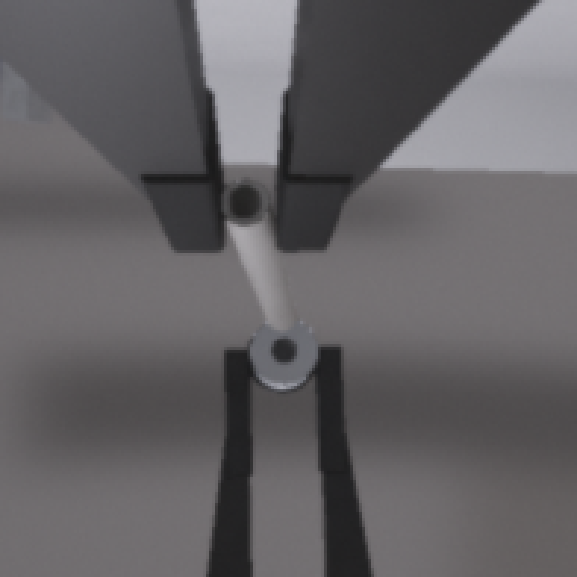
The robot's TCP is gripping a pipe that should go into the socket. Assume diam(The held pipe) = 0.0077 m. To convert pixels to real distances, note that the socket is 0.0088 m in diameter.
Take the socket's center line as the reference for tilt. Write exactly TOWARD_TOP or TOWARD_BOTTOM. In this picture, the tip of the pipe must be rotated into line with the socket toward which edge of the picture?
TOWARD_TOP
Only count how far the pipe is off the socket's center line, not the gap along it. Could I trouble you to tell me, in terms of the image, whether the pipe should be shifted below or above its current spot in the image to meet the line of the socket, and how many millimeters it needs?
Below, 2 mm
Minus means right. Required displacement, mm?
-3 mm
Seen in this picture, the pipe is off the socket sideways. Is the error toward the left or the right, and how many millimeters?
Toward the left, 3 mm
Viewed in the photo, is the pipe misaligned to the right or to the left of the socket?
Left
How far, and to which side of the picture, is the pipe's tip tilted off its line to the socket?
5° to the right
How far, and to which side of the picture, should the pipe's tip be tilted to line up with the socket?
5° to the left
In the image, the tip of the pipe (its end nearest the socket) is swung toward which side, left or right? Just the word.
right
